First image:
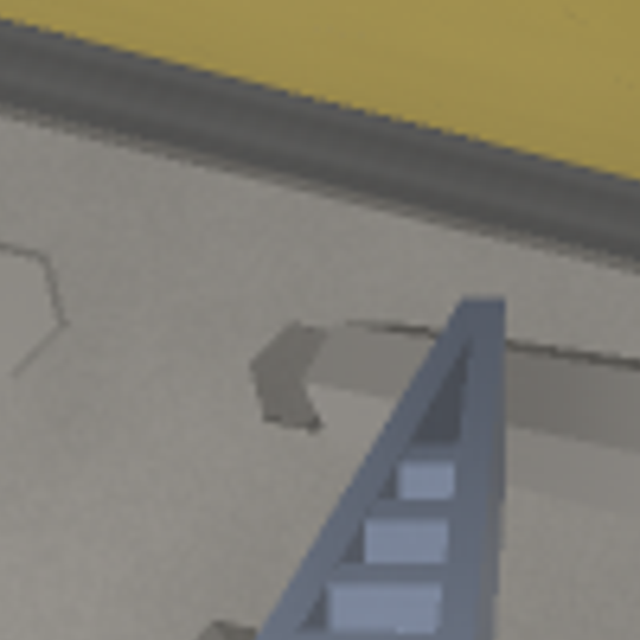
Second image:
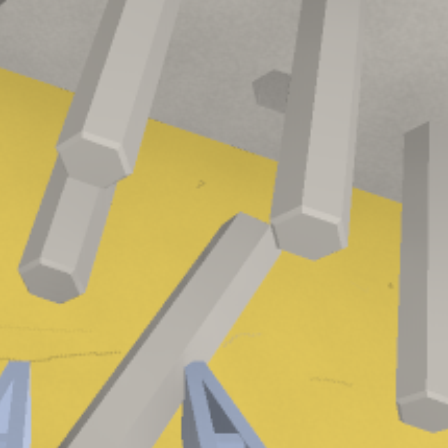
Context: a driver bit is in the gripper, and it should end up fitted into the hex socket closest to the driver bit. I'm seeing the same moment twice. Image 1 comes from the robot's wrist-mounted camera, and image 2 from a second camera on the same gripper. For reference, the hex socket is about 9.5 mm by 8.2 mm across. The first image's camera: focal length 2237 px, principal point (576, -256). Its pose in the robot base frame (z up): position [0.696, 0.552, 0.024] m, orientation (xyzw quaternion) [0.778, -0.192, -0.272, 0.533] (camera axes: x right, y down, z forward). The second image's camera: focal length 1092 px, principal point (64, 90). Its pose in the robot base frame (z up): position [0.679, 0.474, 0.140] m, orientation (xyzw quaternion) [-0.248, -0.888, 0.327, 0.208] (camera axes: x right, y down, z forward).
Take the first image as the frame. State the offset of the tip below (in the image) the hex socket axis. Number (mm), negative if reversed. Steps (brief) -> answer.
Tip at (357, 379), hex socket at (303, 377)
Gap along the axis ≈ 29.9 mm
Pushed straight in, it lands at (310, 367)
Its miss has a component of 9.4 px toward the top of the picture
Scale that way ≈ 12.3 px/mm
Offset = 9.4 / 12.3 = 0.8 mm
Answer: -0.8
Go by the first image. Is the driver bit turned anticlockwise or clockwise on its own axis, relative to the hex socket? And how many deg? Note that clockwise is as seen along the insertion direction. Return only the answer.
anticlockwise, 13 degrees
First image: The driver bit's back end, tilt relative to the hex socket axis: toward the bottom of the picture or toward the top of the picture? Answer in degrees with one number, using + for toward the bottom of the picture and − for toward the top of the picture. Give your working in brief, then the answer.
Tip at (357, 379)
30 mm back along its center line: (578, 423)
If it were straight, that would be at (425, 396)
The difference has a component of 30.8 px toward the bottom of the picture
At about 17.4 px/mm, that's 30.8 / 17.4 = 1.8 mm
Its back end leans asin(1.8 / 30) = 3° that way, so its tip points toward the top of the picture
Answer: 3
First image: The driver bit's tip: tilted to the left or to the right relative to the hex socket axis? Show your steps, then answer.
Tip at (357, 379)
30 mm back along its center line: (578, 423)
If it were straight, that would be at (425, 396)
The difference has a component of 158.3 px to the right
At about 16.38 px/mm, that's 158.3 / 16.38 = 9.7 mm
Its back end leans asin(9.7 / 30) = 19° that way, so its tip points to the left
Answer: left
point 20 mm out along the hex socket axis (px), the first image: (333, 385)
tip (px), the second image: (253, 235)
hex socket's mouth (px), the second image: (279, 91)
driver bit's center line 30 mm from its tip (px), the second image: (148, 385)
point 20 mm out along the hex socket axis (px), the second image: (265, 181)
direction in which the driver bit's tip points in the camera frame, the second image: [0.54, -0.53, 0.65]
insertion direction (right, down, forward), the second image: [0.24, -0.66, 0.71]
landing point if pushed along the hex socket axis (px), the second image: (276, 95)
